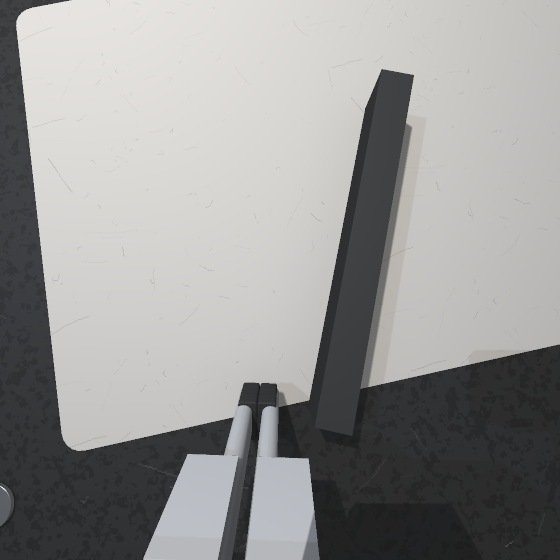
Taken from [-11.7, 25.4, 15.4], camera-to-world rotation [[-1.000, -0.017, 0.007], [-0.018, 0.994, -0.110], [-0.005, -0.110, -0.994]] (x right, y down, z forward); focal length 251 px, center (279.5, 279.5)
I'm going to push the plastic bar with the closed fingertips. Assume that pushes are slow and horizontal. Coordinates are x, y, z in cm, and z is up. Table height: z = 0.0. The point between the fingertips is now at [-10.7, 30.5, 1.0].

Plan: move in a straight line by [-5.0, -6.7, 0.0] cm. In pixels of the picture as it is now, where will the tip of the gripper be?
[349, 280]

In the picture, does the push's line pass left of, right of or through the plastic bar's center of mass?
Right of it

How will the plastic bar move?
It slides, and turns counterclockwise by about 15° (seen from above).

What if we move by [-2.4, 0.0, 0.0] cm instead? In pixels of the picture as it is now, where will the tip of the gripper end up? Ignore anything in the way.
[303, 400]

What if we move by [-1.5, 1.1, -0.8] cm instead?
[286, 415]
